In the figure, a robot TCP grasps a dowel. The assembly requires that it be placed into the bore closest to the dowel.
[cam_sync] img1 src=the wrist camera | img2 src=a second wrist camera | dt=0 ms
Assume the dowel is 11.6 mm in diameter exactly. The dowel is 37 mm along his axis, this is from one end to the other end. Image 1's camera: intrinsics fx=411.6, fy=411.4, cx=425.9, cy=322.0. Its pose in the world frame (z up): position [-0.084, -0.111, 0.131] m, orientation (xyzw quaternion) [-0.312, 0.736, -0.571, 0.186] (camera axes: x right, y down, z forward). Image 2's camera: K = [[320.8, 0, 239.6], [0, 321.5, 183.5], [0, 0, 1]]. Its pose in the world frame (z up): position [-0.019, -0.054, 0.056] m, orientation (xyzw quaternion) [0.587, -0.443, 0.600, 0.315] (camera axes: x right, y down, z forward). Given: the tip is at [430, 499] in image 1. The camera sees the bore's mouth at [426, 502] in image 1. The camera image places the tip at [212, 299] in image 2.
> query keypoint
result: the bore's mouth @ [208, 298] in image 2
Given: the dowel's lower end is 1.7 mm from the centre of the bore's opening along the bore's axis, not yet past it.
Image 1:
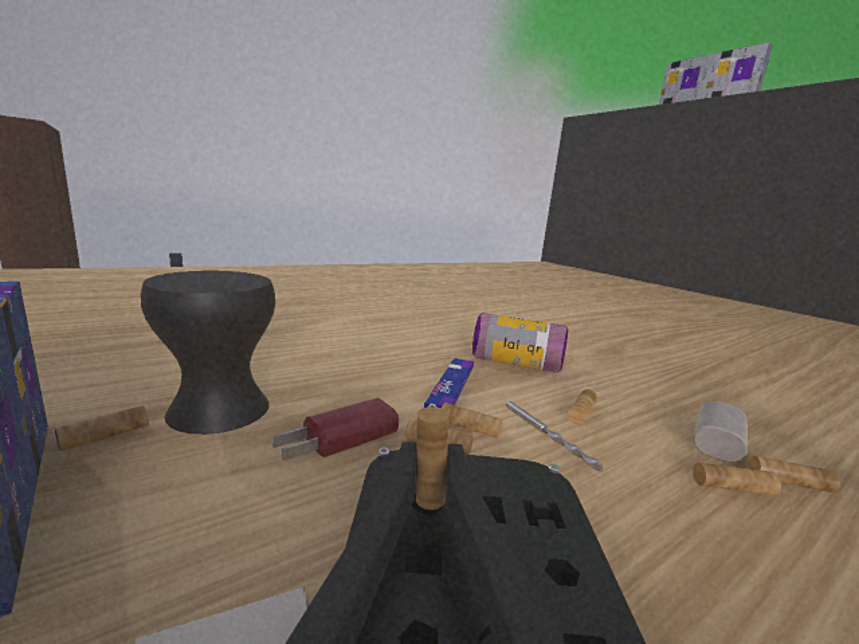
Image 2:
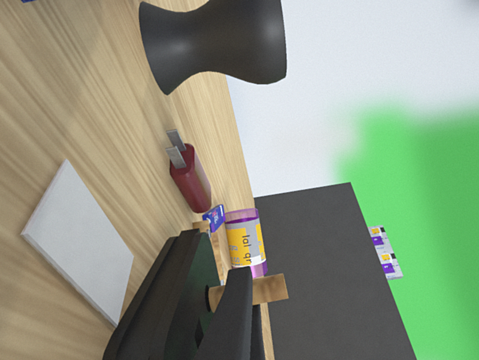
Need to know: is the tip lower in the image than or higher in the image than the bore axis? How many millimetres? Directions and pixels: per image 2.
1 mm lower

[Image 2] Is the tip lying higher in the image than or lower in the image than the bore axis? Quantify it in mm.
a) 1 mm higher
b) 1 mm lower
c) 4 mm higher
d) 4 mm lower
b

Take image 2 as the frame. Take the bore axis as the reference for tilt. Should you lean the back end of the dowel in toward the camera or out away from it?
away

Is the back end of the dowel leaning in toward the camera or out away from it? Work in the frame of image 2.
toward
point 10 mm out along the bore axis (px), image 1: [429, 480]
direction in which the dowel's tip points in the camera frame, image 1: [-0.02, 0.96, 0.28]
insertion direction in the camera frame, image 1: [-0.08, 0.96, 0.28]
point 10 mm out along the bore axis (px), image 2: [228, 295]
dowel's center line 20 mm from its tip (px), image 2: [251, 292]
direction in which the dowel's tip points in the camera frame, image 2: [-0.97, 0.22, 0.09]
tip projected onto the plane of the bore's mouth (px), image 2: [208, 300]
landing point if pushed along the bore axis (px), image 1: [430, 502]
